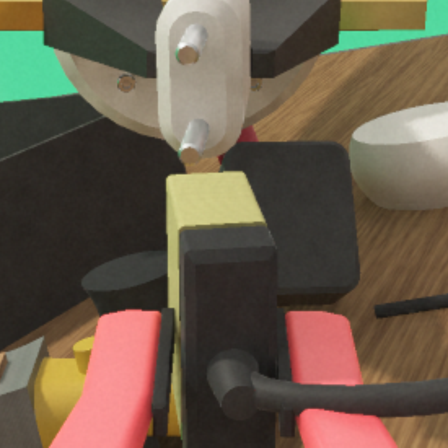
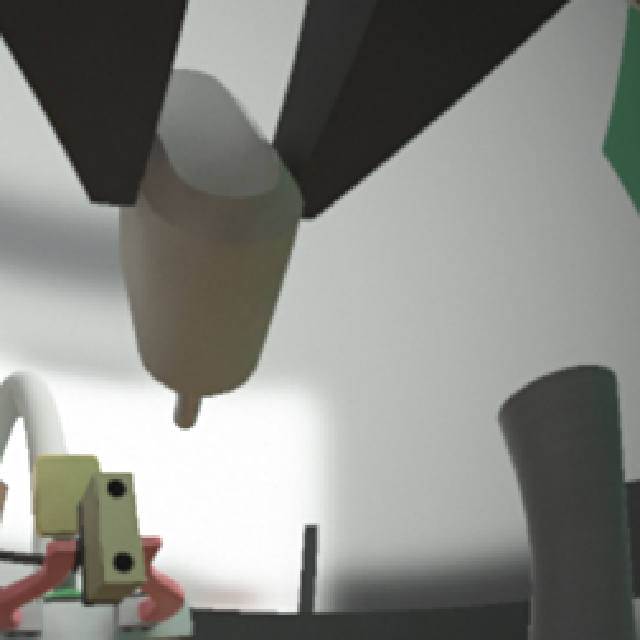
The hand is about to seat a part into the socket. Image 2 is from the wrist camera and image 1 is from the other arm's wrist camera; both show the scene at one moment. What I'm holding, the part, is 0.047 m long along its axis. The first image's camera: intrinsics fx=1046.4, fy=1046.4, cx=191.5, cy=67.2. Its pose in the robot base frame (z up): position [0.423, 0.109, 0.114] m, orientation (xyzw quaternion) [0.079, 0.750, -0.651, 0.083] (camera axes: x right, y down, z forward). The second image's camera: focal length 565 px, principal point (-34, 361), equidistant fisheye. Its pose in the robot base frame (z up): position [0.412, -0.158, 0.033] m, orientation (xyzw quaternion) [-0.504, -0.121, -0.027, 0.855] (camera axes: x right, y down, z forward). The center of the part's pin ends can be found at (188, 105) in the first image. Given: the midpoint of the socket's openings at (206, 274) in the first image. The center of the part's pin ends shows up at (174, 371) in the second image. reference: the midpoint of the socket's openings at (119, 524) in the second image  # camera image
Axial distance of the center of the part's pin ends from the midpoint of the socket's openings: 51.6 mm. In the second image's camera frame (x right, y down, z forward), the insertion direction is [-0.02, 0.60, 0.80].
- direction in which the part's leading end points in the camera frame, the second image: [0.20, 0.59, 0.78]
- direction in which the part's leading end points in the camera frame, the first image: [-0.12, 0.27, -0.96]
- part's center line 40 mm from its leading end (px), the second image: (198, 169)

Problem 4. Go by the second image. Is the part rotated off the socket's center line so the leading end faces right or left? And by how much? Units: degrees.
right, 13.0°
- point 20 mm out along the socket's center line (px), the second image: (144, 490)

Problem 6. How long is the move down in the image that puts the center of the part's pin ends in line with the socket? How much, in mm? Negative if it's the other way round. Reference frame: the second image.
+7.2
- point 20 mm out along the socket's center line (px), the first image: (190, 214)

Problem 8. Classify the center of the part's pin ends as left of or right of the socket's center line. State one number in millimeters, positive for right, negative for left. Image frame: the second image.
-2.9

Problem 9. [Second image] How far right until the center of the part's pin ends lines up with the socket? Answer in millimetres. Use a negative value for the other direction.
+2.9
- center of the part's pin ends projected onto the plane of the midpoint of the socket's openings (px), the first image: (229, 224)
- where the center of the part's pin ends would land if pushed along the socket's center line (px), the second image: (105, 497)

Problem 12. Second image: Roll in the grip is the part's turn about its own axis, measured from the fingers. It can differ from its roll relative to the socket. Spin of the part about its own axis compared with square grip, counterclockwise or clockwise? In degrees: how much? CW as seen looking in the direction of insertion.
clockwise, 2.5°
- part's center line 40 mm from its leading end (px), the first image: (210, 49)

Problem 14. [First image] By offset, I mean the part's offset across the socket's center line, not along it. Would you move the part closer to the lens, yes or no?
No

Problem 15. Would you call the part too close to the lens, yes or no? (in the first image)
Yes
